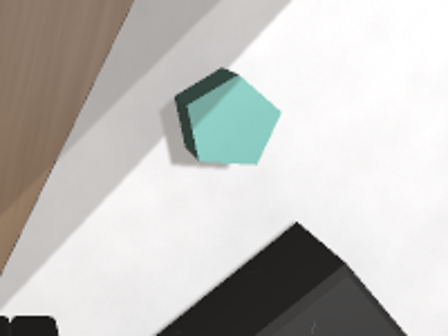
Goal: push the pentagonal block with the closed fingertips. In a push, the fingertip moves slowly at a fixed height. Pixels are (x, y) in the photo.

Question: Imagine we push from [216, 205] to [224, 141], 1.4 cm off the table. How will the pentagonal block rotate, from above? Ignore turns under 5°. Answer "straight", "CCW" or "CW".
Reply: straight
